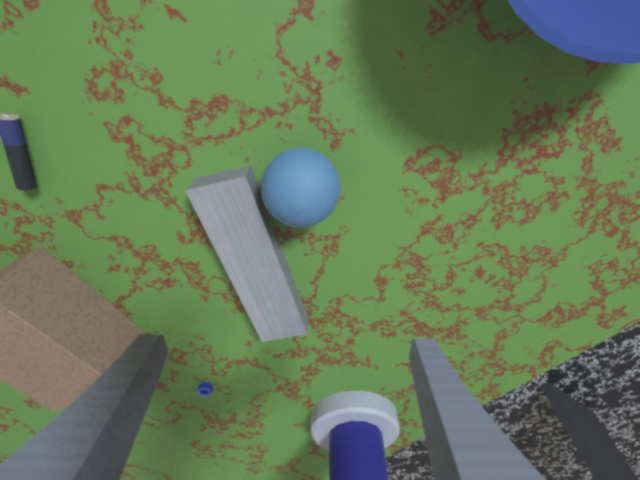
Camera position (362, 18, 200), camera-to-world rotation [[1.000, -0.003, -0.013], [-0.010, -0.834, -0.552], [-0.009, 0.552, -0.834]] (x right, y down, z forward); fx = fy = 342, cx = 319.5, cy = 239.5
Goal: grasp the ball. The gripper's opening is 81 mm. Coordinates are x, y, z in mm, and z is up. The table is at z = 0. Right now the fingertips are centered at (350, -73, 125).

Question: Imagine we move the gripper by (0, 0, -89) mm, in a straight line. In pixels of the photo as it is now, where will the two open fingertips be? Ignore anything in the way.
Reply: (228, 212) and (376, 214)

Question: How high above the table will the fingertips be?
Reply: 36 mm

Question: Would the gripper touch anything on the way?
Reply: No
